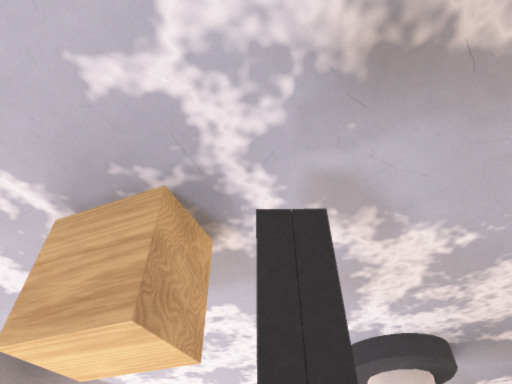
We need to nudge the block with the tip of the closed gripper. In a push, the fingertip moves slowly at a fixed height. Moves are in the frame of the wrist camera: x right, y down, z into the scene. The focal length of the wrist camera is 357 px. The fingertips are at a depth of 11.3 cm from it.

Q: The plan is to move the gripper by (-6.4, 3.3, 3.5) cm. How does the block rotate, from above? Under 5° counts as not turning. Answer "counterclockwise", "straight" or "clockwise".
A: straight

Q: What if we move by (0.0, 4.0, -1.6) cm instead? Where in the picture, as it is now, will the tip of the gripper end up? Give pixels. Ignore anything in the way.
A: (294, 381)

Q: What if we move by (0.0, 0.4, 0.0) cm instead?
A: (289, 242)

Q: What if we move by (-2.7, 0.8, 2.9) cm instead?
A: (214, 241)

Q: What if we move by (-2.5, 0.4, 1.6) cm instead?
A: (214, 234)
